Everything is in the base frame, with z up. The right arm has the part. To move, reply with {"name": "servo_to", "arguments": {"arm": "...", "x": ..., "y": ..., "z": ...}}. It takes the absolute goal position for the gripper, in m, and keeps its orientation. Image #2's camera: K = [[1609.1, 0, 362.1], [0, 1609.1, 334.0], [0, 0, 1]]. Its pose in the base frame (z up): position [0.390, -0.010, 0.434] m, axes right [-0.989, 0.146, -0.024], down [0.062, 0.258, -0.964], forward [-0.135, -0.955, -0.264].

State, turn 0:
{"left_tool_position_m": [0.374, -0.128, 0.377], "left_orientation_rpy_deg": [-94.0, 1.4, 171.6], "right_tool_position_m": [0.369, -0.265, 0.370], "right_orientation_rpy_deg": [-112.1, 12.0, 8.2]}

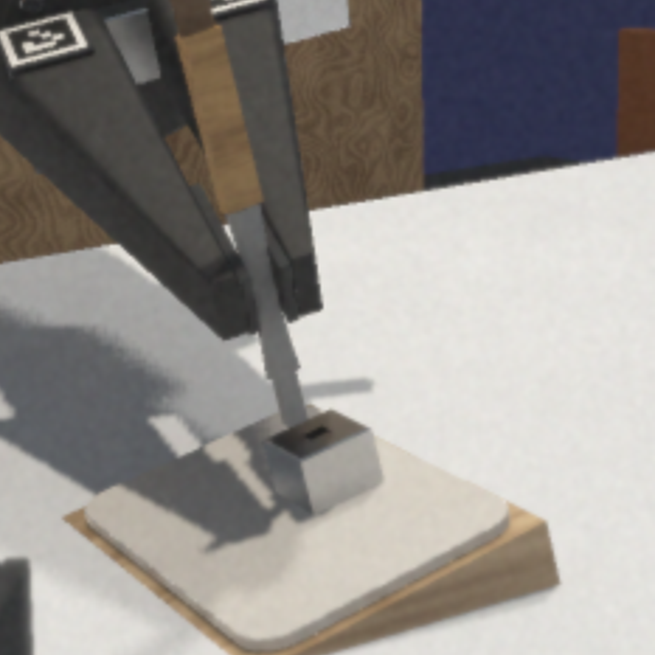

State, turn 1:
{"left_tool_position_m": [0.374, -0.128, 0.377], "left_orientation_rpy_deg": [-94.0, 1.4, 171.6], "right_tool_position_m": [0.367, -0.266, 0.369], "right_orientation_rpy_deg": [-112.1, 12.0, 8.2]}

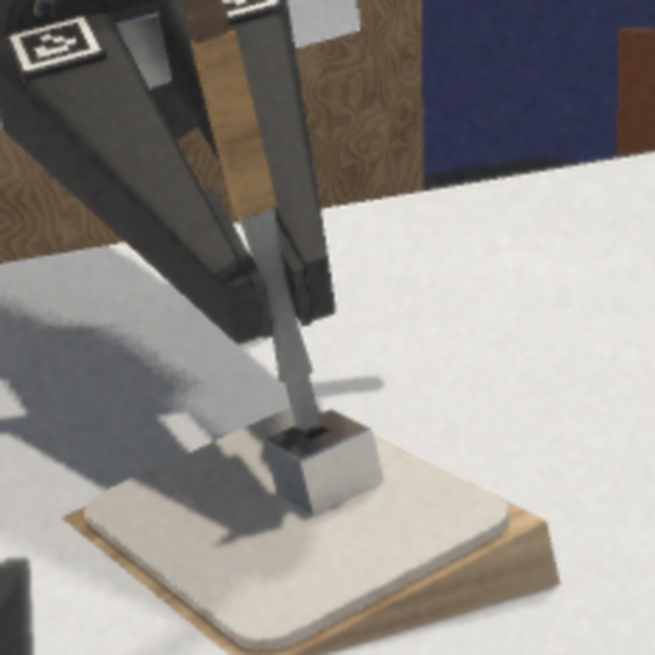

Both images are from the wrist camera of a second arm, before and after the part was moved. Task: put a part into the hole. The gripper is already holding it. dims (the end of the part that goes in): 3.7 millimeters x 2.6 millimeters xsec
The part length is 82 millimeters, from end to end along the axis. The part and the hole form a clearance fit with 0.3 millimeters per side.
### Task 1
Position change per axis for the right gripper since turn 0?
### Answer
[-0.002, -0.001, -0.001]

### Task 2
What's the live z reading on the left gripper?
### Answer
0.377 m

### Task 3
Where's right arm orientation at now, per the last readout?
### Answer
[-112.1, 12.0, 8.2]
